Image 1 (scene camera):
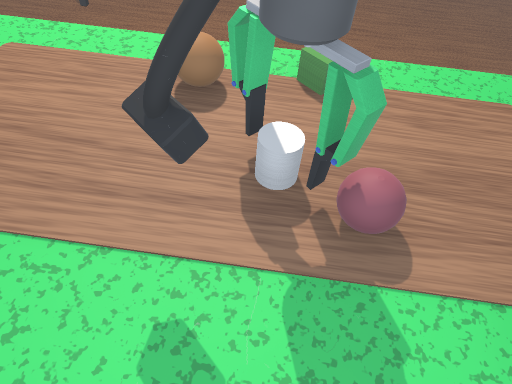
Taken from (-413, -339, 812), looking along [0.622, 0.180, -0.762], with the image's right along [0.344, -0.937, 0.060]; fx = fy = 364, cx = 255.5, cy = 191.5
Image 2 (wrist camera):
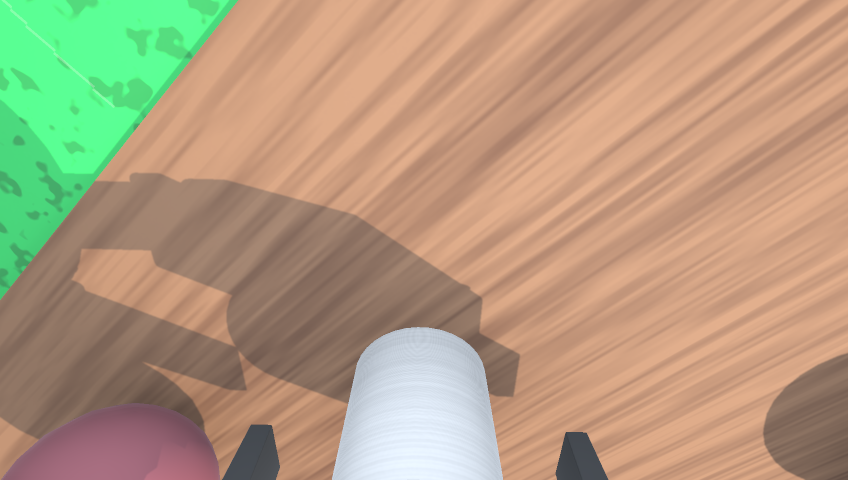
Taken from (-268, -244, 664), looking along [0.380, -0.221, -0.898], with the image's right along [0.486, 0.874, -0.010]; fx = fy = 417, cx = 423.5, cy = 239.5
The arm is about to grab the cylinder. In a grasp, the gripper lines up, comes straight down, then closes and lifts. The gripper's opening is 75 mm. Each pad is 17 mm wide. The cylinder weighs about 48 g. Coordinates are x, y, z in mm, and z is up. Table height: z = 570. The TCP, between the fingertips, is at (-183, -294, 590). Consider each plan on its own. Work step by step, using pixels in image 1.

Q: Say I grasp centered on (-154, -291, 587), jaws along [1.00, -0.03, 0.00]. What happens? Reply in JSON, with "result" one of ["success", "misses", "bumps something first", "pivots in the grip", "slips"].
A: Open fingertips: (275, 163) and (300, 115)
Their height above the table: 17 mm
Way in: a finger hits the cylinder at (269, 136).
Answer: {"result": "bumps something first"}

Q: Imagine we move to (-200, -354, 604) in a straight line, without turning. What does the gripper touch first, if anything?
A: Path of the gripper's tip: (282, 155) to (350, 177)
Height above the table: 20 mm to 34 mm
After 15 mm, a finger hits the ball at (341, 183).
Answer: The ball
